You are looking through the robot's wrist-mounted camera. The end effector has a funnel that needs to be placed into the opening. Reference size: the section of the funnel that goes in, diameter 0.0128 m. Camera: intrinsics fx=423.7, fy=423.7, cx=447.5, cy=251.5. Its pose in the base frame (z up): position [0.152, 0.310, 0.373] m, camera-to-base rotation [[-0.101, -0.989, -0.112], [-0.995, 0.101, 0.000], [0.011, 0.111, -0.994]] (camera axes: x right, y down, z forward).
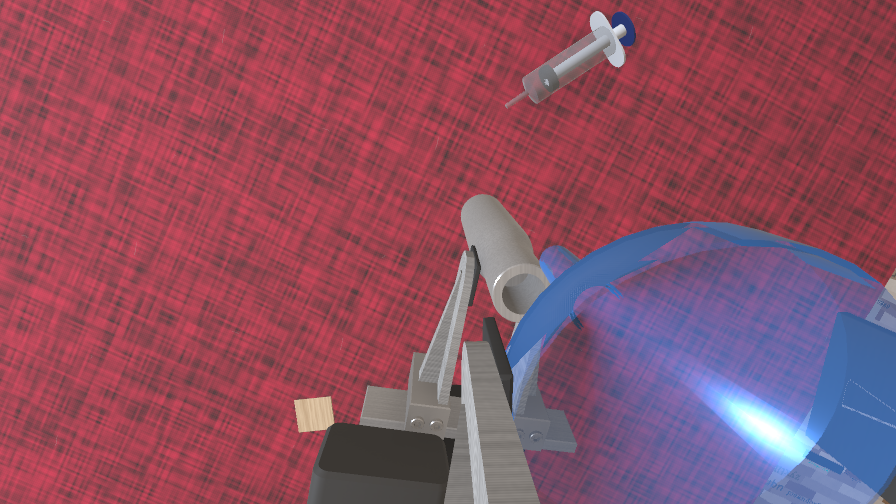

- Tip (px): [555, 260]
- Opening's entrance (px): [523, 294]
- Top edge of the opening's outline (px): [525, 273]
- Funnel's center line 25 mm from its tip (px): [580, 289]
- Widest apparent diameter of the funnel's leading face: 33 px
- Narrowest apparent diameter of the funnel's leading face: 30 px
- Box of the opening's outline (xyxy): [502, 273, 545, 314]
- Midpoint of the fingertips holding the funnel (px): [657, 378]
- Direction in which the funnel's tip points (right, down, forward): [-0.02, -0.28, 0.96]
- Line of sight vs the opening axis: 25°
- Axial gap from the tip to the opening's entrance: 2 mm
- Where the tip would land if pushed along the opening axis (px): [553, 258]
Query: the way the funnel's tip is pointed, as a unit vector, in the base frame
[0.17, -0.01, -0.99]
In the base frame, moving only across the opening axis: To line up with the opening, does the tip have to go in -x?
Yes
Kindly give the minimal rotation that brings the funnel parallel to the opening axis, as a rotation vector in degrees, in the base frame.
[1, 0, 0]
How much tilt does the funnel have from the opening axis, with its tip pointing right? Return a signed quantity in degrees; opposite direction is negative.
1
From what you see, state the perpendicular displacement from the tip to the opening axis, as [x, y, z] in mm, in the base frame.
[-11.0, 10.1, -2.0]
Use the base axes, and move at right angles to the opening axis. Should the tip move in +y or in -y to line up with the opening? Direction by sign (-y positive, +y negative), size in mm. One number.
-10
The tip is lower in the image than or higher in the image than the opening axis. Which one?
Higher
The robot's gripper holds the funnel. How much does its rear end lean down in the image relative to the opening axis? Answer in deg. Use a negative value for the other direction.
0
